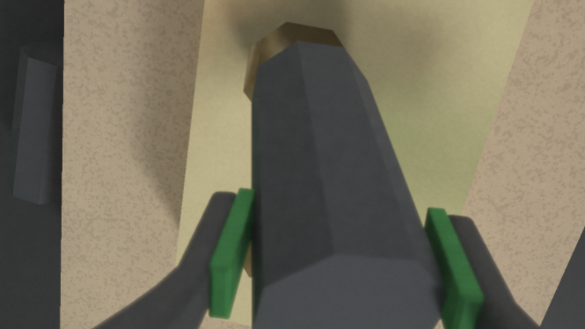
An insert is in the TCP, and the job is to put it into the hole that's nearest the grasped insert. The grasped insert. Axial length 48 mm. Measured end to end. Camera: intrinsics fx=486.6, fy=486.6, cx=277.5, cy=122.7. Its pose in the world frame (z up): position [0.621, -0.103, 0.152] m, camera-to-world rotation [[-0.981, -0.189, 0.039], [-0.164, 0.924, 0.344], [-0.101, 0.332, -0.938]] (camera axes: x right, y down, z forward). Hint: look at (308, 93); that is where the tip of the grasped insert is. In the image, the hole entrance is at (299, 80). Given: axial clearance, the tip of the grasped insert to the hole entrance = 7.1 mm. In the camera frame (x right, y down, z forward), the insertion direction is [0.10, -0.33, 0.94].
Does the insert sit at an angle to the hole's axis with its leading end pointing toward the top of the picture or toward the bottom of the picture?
Up
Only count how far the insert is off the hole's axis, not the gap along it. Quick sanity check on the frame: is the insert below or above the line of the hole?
Below
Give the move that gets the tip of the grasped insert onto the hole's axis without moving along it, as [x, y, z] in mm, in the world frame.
[2.3, -0.4, 0.0]
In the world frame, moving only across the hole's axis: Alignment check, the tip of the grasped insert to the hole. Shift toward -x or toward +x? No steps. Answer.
+x
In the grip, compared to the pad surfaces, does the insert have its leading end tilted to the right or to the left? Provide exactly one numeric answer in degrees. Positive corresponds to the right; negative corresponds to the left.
-9
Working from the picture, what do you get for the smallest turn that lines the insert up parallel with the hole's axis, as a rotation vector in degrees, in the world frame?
[15, 11, 0]
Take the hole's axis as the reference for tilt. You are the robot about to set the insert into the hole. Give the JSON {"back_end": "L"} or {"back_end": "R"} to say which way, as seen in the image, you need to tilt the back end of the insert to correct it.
{"back_end": "L"}
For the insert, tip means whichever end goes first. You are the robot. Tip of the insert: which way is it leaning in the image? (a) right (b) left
b
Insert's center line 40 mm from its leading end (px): (339, 262)
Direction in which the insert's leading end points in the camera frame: [-0.05, -0.58, 0.81]
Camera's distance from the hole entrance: 10.1 cm
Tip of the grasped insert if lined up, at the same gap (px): (297, 89)
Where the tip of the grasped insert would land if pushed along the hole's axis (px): (310, 83)
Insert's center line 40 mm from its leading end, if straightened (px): (294, 187)
